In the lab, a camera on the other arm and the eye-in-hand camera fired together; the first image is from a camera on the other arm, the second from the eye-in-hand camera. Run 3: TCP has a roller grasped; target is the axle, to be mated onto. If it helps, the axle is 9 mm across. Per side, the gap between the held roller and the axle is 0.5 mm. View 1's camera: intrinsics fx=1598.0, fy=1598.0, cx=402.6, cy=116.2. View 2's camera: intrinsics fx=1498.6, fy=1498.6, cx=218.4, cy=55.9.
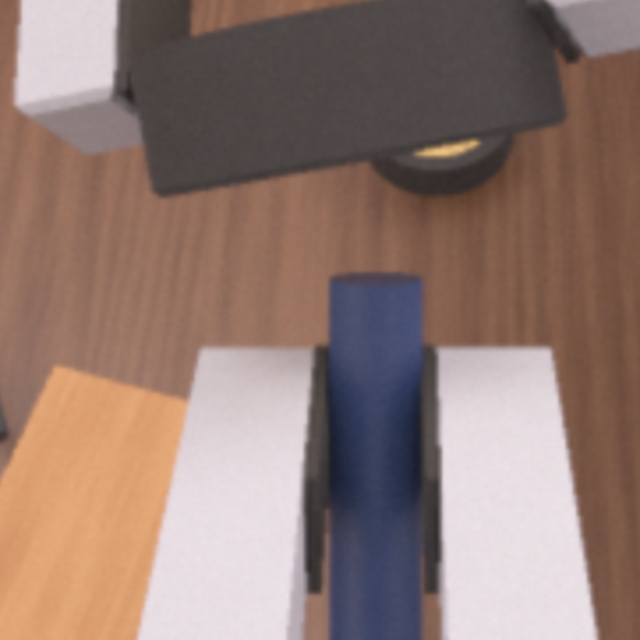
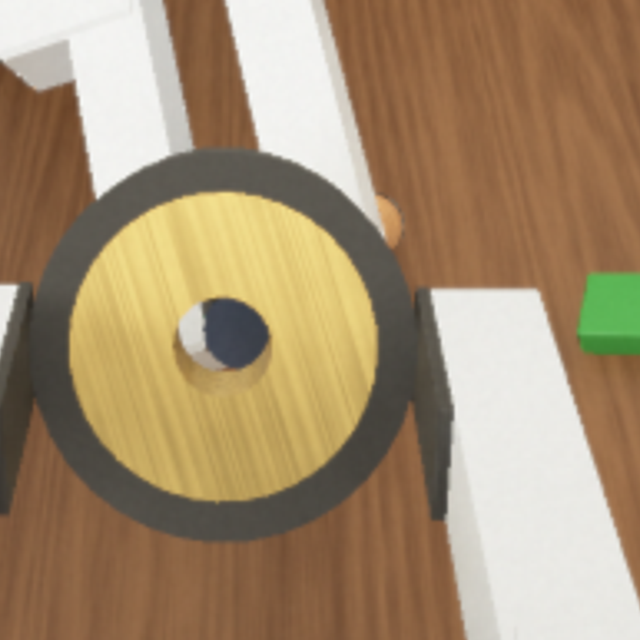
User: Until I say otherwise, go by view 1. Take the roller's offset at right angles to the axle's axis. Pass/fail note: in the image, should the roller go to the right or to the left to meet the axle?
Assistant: To the right
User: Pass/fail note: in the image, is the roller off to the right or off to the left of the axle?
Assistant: Off to the left
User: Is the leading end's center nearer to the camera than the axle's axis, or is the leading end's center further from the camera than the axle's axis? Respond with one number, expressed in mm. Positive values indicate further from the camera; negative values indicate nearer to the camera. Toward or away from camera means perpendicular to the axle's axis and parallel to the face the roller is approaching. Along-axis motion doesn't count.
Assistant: -2.1
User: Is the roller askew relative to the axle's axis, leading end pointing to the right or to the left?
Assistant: Right
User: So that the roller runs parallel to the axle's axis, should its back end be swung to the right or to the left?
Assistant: Right
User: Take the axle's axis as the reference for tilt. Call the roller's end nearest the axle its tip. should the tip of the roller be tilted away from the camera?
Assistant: yes
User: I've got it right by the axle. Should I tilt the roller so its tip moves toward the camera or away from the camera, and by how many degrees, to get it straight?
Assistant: Tip away from the camera, 4°
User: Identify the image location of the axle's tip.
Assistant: [375, 278]
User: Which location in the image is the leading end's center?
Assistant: [362, 161]
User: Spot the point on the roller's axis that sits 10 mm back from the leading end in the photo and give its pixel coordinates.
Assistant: [343, 57]
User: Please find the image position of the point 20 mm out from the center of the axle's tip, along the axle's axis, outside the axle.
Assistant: [375, 69]
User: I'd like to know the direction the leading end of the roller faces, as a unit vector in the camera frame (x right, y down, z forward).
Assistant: [0.18, 0.98, -0.02]
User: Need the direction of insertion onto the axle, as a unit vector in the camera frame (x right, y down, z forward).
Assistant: [0.00, 1.00, 0.04]
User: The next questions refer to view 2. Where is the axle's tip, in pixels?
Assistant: [240, 330]
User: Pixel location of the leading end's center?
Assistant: [224, 326]
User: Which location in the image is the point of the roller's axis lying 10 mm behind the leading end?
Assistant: [223, 341]
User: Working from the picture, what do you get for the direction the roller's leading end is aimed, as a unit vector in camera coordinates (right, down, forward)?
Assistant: [0.02, 0.02, 1.00]
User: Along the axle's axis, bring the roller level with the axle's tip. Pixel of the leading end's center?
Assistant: [244, 311]
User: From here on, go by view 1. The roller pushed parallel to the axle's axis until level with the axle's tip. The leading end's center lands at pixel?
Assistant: [362, 281]
